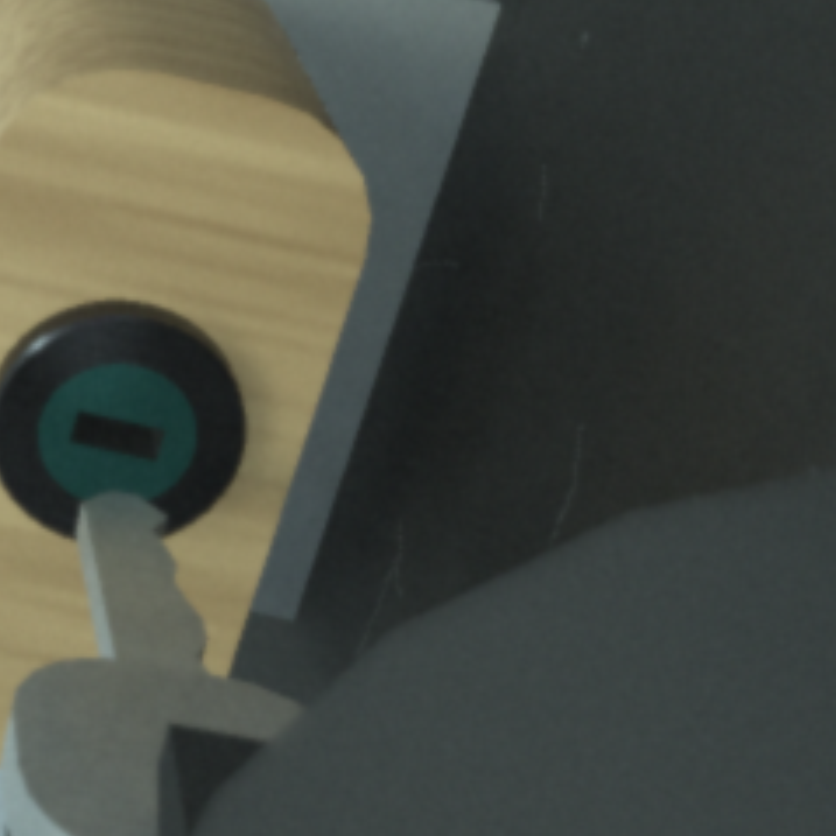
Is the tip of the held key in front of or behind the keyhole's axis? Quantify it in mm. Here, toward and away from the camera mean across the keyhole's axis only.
behind, 1.4 mm
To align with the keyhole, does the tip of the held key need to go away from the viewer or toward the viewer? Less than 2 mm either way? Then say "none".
none
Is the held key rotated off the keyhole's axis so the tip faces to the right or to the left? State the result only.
left
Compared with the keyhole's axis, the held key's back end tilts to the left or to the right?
right
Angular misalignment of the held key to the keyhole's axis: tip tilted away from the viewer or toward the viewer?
away
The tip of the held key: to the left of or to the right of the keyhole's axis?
left
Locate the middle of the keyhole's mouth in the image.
(117,435)
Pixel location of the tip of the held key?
(120,508)
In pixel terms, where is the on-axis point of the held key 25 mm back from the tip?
(163,682)
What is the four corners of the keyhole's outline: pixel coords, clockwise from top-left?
(77,409), (165,429), (156,461), (68,441)
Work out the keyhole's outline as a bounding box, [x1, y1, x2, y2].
[68, 409, 165, 461]
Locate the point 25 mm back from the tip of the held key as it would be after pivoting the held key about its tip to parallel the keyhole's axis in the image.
(149,710)
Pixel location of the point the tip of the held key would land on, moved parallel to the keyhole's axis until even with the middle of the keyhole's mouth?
(111,451)
